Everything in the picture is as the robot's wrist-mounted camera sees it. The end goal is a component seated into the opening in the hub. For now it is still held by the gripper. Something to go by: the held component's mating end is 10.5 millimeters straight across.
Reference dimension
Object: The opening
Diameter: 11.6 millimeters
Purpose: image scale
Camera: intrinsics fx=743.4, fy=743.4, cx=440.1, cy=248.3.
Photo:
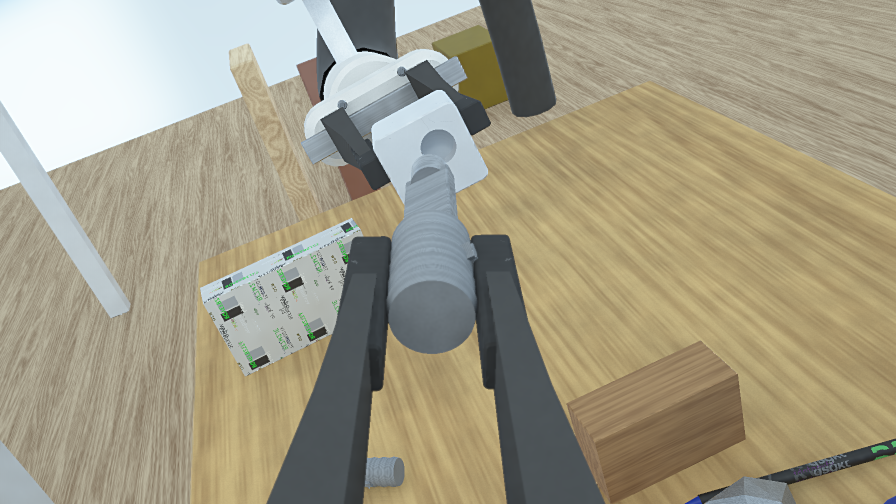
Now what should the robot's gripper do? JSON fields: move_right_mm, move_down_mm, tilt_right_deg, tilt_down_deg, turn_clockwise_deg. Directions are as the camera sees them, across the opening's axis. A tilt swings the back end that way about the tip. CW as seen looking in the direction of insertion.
{"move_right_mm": 5.4, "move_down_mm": -0.9, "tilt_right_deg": 5, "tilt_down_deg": -8, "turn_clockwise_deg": 0}
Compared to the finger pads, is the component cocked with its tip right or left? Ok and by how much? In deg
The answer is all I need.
0°
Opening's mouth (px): (438, 147)
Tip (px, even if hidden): (429, 170)
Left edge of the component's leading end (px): (412, 170)
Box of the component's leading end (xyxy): [412, 154, 447, 186]
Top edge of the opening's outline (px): (438, 129)
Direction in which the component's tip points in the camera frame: [-0.02, -0.46, 0.89]
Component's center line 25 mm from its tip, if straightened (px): (438, 193)
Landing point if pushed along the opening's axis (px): (422, 150)
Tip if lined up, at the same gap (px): (448, 167)
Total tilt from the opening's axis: 9°
